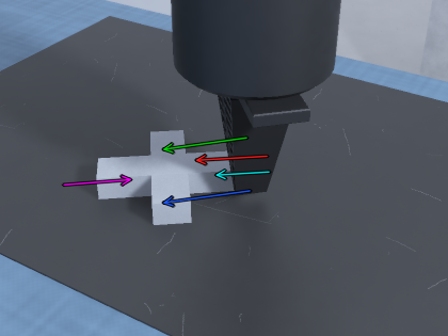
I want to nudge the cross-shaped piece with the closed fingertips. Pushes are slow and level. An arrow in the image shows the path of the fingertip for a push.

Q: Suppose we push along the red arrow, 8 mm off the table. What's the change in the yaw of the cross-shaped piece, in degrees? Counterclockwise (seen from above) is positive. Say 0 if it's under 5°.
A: 12

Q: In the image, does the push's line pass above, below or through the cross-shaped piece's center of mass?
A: Above it

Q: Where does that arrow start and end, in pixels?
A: From [267, 156] to [196, 160]
